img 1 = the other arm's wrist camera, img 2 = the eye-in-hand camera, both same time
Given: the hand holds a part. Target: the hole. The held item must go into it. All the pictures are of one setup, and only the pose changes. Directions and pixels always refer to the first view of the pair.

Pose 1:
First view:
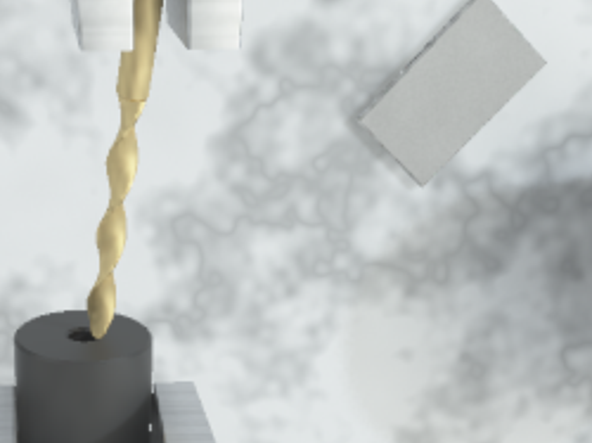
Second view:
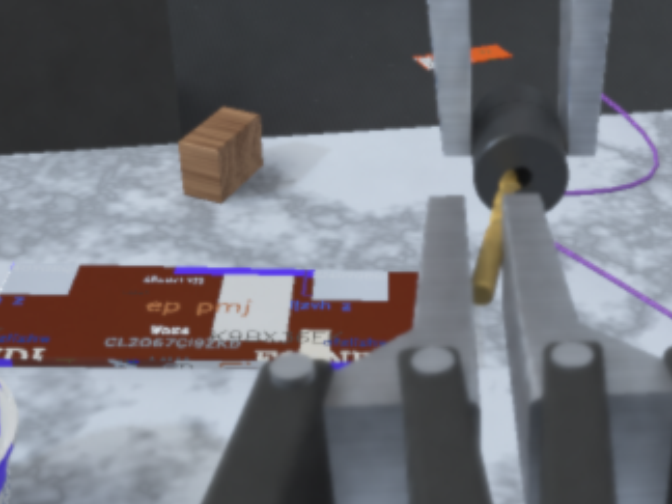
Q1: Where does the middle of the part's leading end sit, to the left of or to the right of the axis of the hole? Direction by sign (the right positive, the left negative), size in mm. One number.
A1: 1.7
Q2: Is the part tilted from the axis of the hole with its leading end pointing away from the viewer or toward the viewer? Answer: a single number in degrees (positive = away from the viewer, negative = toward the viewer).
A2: 9
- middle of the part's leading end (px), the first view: (97, 330)
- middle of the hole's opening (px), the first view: (83, 334)

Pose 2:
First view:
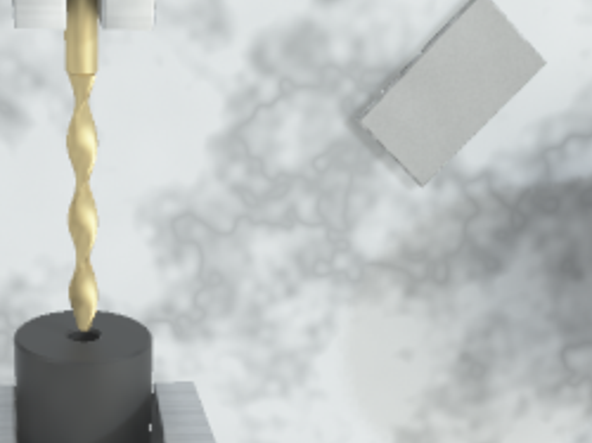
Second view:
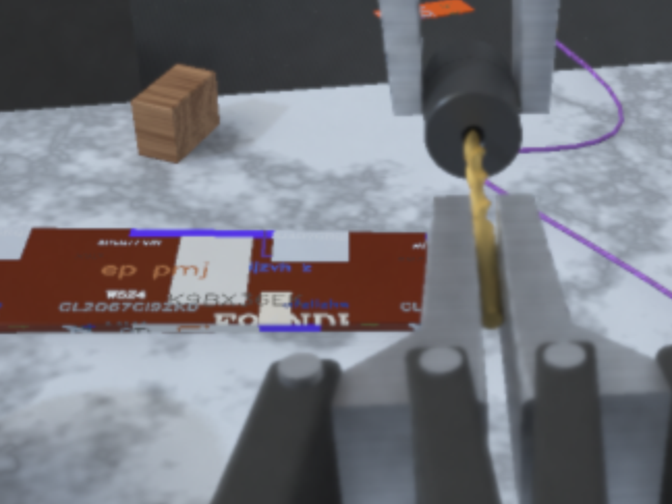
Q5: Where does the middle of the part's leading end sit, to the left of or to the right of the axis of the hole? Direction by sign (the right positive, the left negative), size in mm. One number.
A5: 0.0
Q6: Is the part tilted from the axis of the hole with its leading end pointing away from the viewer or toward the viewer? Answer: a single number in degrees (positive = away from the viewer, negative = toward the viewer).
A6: 0
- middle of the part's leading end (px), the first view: (83, 325)
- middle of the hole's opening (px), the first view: (83, 334)

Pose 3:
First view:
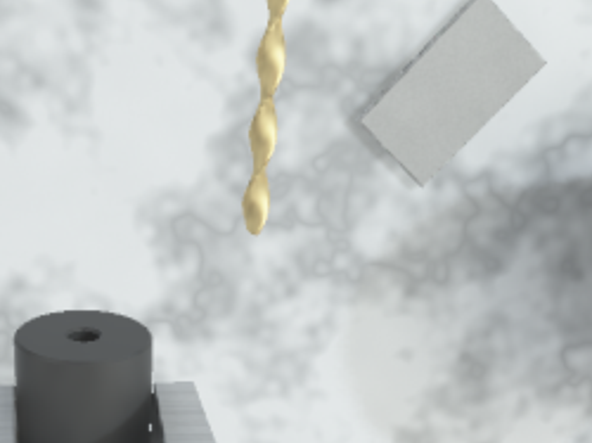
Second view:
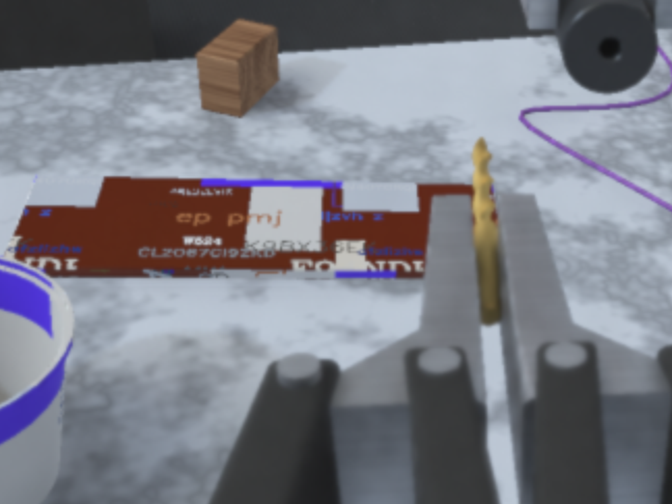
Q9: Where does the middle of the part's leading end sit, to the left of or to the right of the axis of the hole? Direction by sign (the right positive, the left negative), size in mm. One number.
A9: 21.3
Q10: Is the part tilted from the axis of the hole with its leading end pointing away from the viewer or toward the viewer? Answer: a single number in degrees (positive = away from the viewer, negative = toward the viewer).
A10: 2
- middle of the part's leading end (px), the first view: (253, 230)
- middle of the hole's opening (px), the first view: (83, 334)

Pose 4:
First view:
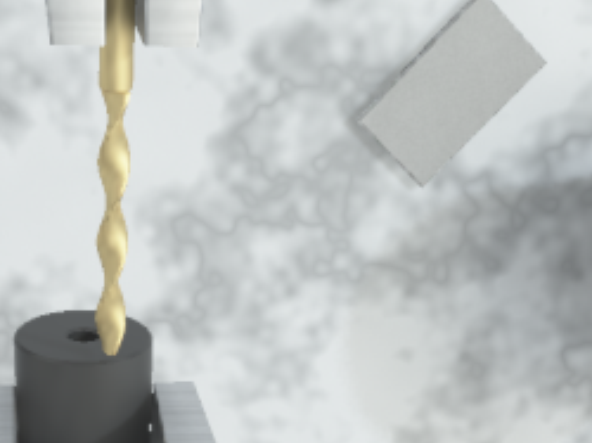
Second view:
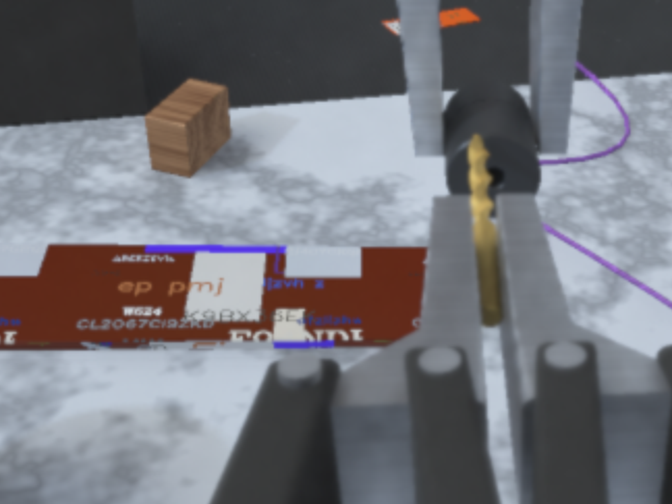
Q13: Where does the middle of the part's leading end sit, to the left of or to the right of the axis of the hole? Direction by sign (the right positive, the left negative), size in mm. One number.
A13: 3.2
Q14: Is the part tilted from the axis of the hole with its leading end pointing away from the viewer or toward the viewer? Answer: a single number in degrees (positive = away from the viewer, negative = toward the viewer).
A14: 1
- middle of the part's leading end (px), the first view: (109, 349)
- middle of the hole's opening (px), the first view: (83, 334)
